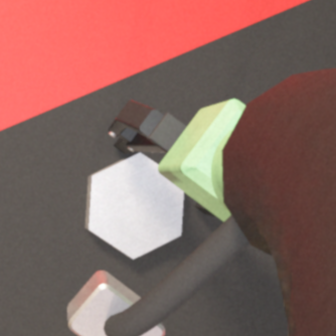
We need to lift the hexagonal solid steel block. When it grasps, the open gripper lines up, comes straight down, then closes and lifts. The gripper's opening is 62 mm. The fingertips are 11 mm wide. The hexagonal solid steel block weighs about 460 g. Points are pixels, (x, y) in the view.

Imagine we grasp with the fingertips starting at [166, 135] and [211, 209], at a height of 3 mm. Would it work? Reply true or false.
false
